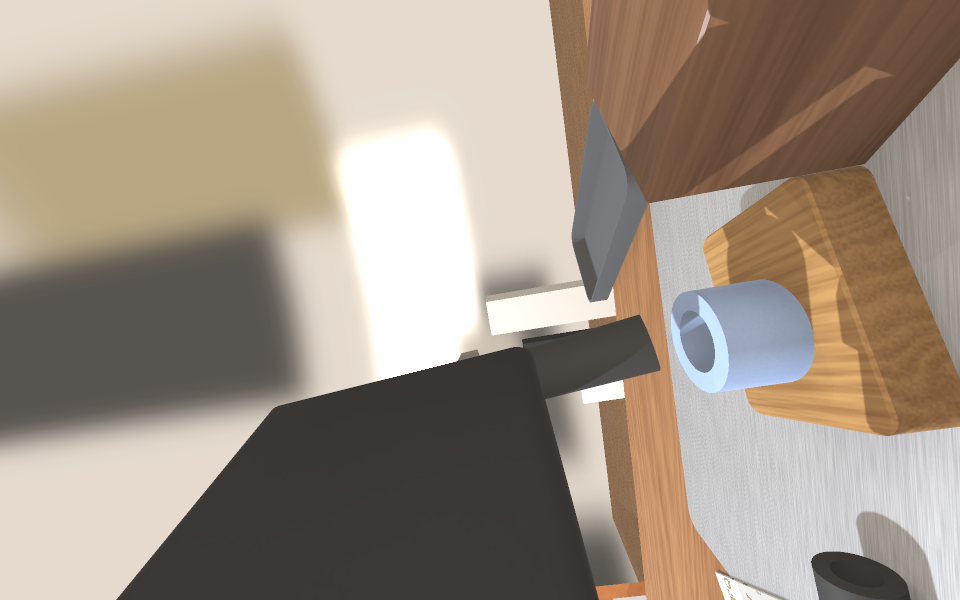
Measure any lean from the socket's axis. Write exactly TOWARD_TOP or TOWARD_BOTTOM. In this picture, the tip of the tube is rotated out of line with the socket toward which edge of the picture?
TOWARD_TOP

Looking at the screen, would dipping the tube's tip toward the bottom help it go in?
Yes

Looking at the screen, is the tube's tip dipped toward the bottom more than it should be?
No

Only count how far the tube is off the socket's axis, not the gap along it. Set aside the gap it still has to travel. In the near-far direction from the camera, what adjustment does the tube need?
Move it nearer the camera.

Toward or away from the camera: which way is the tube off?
Away from the camera

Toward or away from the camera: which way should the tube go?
Toward the camera

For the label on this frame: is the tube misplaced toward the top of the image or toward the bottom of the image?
Top

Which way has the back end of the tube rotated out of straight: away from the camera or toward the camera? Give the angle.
Away from the camera, 16°
